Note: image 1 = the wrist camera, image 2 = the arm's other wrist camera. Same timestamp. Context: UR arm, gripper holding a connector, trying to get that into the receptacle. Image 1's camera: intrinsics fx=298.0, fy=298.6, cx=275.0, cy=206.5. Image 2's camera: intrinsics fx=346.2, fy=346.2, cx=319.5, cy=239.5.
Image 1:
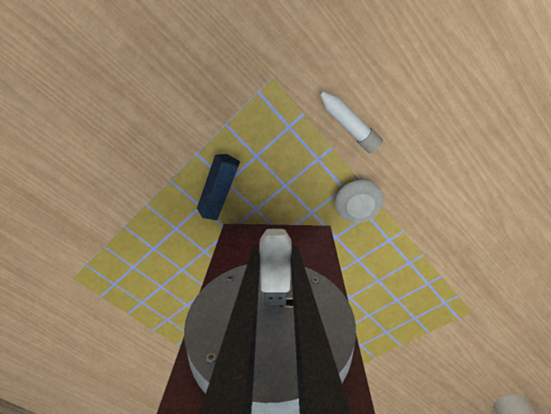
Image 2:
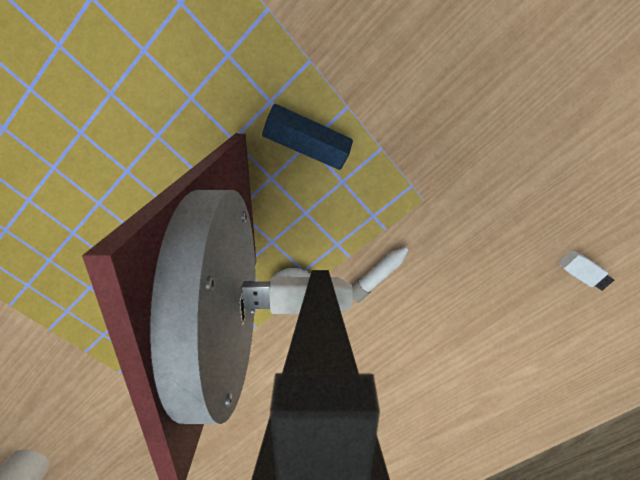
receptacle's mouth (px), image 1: (291, 302)
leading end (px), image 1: (275, 302)
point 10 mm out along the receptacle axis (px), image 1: (292, 289)
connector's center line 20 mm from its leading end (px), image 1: (275, 275)
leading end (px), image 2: (243, 295)
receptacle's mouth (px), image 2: (242, 309)
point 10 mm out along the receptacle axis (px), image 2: (264, 309)
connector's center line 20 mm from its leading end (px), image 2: (289, 295)
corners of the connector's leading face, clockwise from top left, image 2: (243, 280), (245, 302), (243, 309), (241, 287)
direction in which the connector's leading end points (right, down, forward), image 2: [-1.00, -0.01, -0.01]
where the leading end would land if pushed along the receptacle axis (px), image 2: (239, 294)
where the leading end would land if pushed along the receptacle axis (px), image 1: (275, 304)
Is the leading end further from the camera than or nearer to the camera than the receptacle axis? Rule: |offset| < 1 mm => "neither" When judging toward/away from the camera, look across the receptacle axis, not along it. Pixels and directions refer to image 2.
nearer
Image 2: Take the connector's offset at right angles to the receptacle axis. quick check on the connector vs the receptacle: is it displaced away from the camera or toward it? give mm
toward the camera, 7.2 mm
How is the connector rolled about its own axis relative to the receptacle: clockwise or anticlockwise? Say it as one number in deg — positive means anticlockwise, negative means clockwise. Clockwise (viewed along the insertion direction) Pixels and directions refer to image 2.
2.0
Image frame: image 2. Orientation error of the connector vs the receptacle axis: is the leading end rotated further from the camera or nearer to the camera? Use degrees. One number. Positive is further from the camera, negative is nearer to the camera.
-0.1
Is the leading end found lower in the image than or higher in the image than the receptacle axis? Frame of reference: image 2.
higher
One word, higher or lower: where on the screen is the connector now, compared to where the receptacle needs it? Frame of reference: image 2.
higher
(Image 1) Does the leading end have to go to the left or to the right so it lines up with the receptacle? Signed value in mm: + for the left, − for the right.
-9.4
